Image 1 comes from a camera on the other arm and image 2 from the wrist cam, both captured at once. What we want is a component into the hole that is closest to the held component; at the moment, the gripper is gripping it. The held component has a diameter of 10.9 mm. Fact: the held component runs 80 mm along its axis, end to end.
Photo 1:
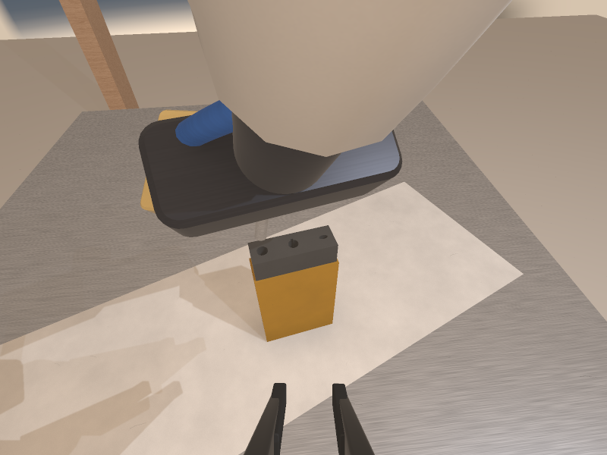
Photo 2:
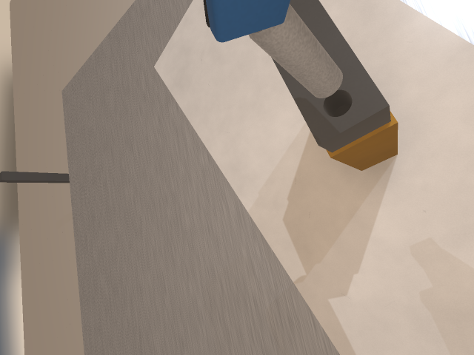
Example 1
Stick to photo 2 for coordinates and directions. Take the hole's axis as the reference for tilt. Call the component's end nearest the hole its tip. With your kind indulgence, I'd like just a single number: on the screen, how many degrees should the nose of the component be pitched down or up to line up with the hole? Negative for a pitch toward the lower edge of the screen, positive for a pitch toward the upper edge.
+8°
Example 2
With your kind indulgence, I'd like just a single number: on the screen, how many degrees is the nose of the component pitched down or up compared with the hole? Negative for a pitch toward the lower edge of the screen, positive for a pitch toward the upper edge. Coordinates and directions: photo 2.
-8°
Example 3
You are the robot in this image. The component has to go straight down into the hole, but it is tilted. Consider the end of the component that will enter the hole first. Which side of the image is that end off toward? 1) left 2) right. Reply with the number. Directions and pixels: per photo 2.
2
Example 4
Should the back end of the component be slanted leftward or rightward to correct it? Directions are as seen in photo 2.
It should be slanted rightward.
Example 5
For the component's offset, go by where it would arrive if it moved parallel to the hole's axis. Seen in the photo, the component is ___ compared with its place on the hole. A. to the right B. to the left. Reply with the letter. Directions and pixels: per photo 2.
A
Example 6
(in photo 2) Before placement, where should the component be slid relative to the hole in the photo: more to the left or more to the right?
It should be slid more to the left.
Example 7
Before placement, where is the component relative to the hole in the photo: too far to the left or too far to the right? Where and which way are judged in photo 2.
It's too far to the right.
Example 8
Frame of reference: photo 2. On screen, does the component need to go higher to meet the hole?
No
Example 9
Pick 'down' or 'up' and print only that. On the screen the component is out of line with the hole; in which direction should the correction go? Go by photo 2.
down
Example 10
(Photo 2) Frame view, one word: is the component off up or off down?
up
